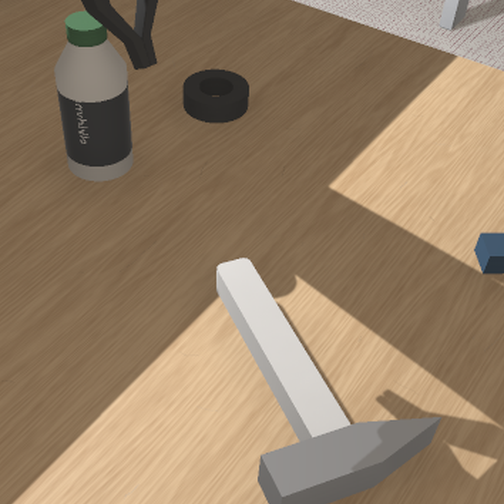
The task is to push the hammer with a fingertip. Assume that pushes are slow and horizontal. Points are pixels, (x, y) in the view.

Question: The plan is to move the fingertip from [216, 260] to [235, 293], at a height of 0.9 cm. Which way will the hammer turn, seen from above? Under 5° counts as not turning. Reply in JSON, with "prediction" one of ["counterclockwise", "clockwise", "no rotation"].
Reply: {"prediction": "no rotation"}
